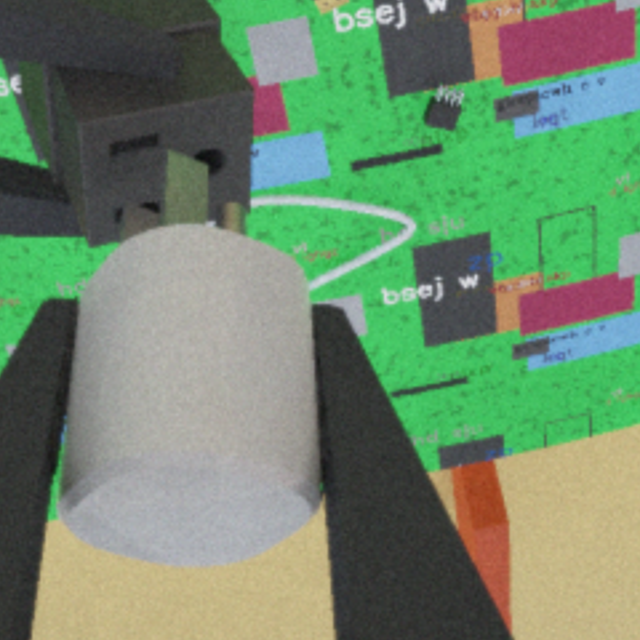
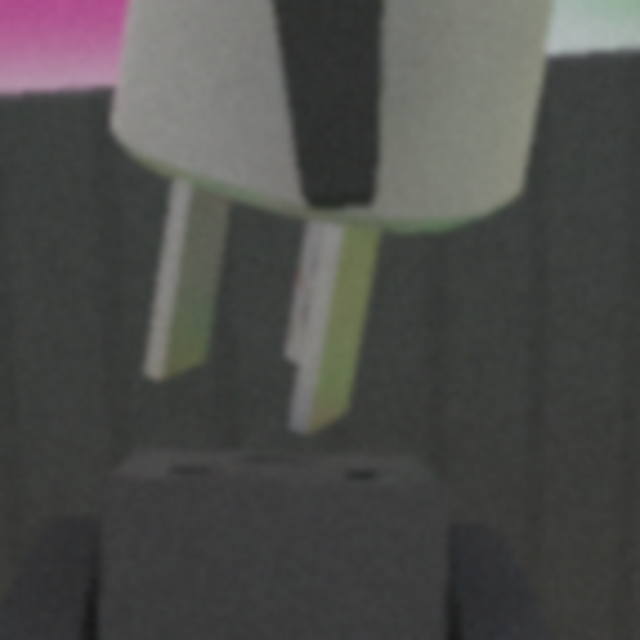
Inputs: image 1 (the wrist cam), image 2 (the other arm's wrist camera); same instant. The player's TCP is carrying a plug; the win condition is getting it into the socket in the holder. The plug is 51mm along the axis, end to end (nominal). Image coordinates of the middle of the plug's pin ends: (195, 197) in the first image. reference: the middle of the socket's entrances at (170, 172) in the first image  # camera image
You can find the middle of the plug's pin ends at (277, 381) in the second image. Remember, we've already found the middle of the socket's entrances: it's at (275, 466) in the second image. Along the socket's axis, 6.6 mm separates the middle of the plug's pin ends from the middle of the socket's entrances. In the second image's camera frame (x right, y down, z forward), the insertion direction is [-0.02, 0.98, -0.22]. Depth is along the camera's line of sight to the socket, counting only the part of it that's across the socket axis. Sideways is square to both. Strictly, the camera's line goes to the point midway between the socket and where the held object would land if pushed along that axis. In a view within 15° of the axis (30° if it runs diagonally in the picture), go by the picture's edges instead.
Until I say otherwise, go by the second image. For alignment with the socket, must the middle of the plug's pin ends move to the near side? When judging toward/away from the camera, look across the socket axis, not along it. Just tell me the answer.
yes
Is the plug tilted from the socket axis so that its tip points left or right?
left
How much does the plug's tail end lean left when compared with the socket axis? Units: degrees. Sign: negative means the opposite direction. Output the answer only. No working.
-8
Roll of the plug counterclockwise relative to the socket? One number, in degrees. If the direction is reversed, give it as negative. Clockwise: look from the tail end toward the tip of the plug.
-28
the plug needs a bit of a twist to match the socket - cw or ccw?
ccw
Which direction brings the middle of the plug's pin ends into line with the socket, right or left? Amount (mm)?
0 mm
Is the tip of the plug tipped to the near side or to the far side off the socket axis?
far side
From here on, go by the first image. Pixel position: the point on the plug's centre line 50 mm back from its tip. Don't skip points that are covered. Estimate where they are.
(187, 513)
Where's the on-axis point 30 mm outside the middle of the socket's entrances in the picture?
(241, 309)
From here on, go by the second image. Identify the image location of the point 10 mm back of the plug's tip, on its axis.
(298, 261)
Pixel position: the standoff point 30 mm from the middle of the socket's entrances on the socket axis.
(284, 82)
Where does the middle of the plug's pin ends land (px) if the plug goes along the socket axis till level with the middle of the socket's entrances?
(275, 464)
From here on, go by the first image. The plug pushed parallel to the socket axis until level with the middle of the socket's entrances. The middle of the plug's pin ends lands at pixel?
(181, 170)
